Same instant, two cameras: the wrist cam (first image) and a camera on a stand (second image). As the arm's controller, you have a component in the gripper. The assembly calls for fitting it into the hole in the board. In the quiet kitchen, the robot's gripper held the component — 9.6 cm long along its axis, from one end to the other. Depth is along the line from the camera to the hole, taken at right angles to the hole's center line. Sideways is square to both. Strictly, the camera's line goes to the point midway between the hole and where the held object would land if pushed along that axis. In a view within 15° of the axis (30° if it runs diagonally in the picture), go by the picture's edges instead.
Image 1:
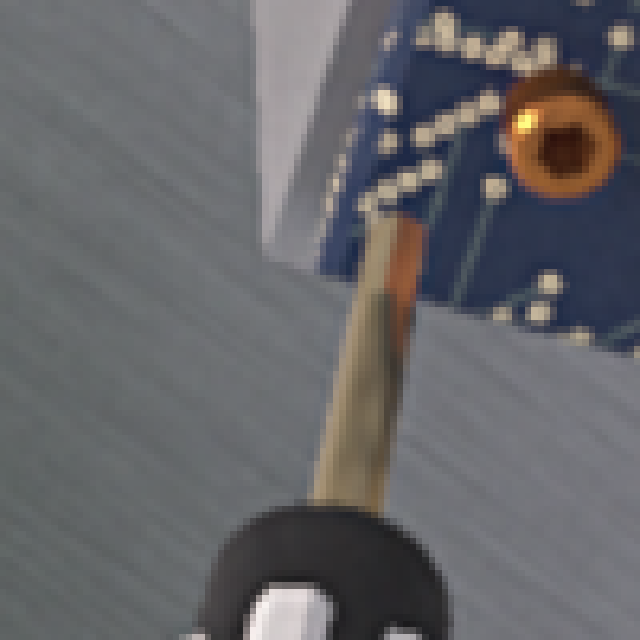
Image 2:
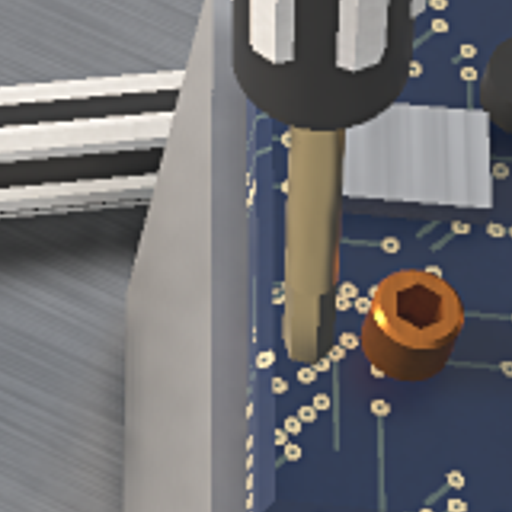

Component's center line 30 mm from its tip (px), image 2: [318, 115]
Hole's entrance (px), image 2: [419, 306]
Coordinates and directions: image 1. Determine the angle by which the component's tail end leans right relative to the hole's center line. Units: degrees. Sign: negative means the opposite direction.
-8
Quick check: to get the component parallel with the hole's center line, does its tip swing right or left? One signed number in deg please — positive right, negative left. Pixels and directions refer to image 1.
-8
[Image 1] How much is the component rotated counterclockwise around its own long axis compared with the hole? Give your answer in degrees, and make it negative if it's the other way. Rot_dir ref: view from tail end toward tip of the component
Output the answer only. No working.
16
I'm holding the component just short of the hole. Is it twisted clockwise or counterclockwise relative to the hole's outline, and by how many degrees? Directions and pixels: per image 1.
Counterclockwise, 16 degrees.
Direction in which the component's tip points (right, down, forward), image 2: [0.15, 0.55, 0.82]
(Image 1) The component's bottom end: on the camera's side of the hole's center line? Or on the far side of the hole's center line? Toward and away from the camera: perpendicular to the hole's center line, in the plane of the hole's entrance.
Far side
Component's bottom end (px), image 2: [308, 344]
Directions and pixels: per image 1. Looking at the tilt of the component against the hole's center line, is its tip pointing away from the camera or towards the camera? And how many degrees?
Away, 3°
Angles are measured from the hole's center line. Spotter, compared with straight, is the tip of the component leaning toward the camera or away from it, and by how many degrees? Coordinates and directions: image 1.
Away from the camera, 3°
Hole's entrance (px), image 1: [566, 151]
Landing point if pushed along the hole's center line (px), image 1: [393, 207]
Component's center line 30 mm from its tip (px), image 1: [344, 524]
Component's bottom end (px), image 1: [397, 237]
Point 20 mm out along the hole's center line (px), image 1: [618, 319]
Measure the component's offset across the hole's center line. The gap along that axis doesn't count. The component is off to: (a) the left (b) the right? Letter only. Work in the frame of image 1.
a
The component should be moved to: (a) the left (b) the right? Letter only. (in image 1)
b
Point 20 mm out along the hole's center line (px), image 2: [479, 154]
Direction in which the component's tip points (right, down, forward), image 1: [0.16, -0.29, 0.94]
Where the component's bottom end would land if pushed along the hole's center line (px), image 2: [298, 372]
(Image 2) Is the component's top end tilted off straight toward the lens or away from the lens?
Toward the lens, 4 degrees.
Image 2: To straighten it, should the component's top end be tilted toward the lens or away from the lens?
Away from the lens, 4 degrees.
